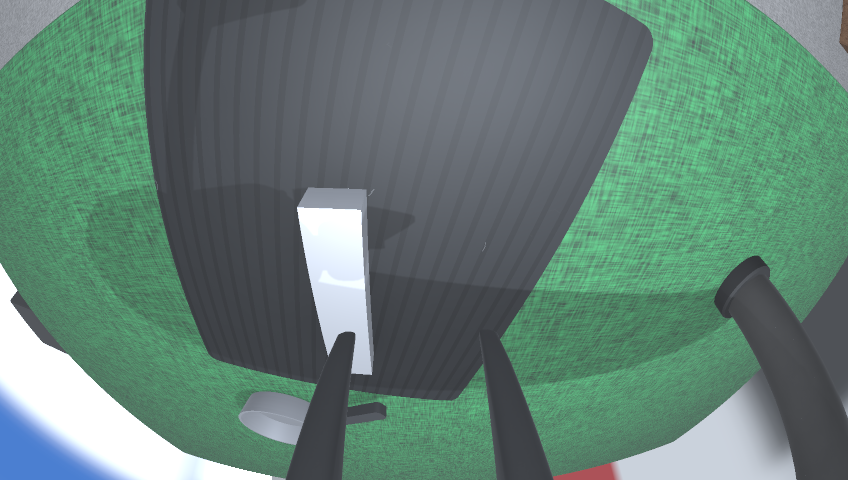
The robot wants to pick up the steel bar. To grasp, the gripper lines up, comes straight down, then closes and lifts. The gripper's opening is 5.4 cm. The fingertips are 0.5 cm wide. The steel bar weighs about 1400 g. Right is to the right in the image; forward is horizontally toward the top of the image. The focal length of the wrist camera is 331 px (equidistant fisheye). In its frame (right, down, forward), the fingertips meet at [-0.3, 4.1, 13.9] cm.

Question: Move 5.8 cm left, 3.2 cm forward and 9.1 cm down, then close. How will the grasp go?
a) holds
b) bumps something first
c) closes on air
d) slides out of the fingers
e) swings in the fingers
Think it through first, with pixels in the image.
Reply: Open fingertips: [280, 179] and [363, 174]
Their height above the table: 0.8 cm
Way in: clear.
Between the pads: nothing. They close 0.8 cm to the side of it.
Answer: c

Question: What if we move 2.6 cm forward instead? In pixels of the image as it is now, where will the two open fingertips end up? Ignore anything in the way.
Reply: [345, 294] and [486, 291]

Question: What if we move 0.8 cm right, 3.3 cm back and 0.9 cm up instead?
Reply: [379, 387] and [488, 384]

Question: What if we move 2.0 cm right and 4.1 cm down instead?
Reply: [403, 272] and [505, 269]

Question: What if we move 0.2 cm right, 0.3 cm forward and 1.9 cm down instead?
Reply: [363, 298] and [478, 296]

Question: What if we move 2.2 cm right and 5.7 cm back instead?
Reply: [408, 393] and [503, 388]

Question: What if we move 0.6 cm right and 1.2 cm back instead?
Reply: [373, 350] and [489, 347]

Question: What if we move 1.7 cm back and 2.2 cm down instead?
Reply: [365, 320] and [469, 318]

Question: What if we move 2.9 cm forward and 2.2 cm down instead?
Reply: [352, 252] and [479, 249]
